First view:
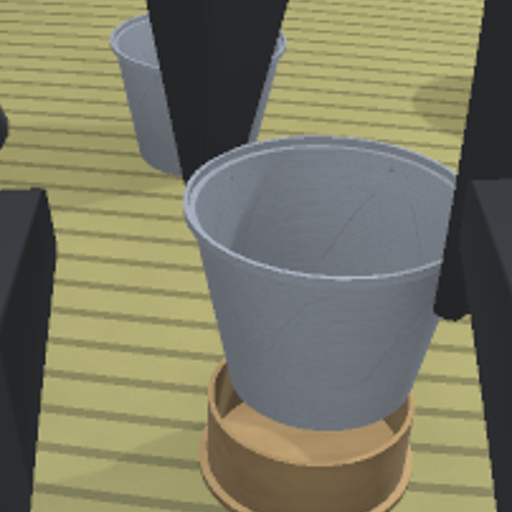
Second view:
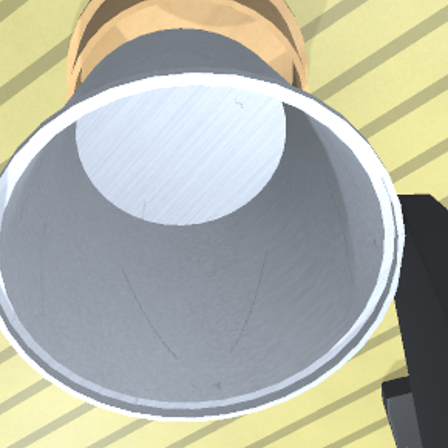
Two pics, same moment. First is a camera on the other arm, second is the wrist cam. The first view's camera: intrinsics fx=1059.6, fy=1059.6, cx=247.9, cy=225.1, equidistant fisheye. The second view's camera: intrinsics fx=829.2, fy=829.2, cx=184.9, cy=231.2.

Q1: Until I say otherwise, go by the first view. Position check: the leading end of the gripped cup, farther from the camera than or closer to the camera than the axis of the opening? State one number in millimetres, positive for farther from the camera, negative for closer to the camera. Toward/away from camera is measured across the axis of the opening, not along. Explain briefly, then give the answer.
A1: The first view: leading end at [321, 371], opening at [311, 393]
The second view: leading end at [181, 134], opening at [188, 114]
Let g be the gap along the axis, d the offset away from the first view's camera, and s the offset to the right in the first view
s ≈ 1.7 mm
In the first view it looks 5.4 mm out along the axis: 0.76 g + 0.65 d = 5.4
In the second view it looks -1.5 mm across the axis (right is positive): 0.56 d - 0.83 s = -1.5
Solving: g = 7.2 mm, d = -0.2 mm
Answer: -0.2

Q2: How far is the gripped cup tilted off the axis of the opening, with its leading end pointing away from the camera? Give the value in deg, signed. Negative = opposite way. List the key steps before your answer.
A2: Leading end at [321, 371]
30 mm back along its center line: [329, 260]
If it were straight, that would be at [332, 262]
The difference has a component of 2.2 px farther from the camera
At about 2.55 px/mm, that's 2.2 / 2.55 = 0.9 mm
Its rear end leans asin(0.9 / 30) = 2° that way, so its leading end points closer to the camera
Answer: -2
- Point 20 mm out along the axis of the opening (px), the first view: [318, 325]
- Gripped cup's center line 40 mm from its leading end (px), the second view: [192, 252]
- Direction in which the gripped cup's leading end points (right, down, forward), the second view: [-0.05, -0.55, 0.84]
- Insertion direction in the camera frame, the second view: [-0.01, -0.54, 0.84]
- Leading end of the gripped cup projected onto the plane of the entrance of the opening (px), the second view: [181, 118]
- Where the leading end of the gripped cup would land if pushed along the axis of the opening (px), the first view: [319, 394]

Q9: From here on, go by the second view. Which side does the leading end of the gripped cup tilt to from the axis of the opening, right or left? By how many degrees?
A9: Left, 2°
